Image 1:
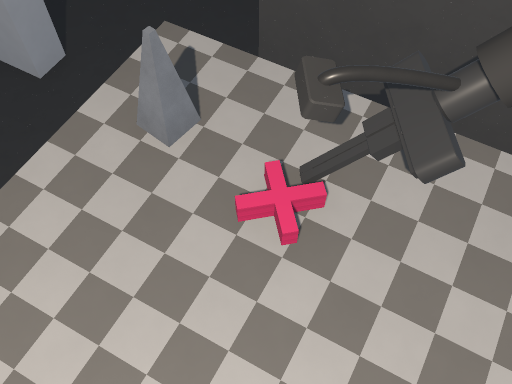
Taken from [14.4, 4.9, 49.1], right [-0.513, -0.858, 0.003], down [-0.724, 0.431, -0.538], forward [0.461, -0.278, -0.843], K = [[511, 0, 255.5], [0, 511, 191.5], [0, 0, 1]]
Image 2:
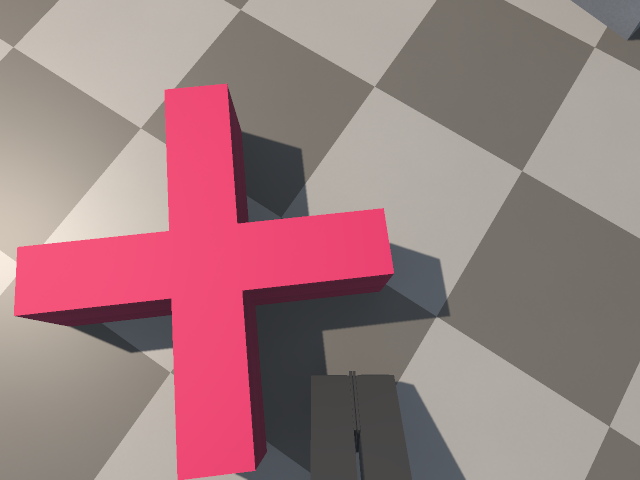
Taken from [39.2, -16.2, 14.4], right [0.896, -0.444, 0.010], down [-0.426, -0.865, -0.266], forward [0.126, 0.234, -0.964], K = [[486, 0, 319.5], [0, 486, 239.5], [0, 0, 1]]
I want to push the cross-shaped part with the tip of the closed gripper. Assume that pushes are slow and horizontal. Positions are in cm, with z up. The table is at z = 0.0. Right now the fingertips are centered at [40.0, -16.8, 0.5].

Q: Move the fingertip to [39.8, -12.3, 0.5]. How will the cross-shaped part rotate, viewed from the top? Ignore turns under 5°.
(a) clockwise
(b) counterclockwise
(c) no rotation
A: b
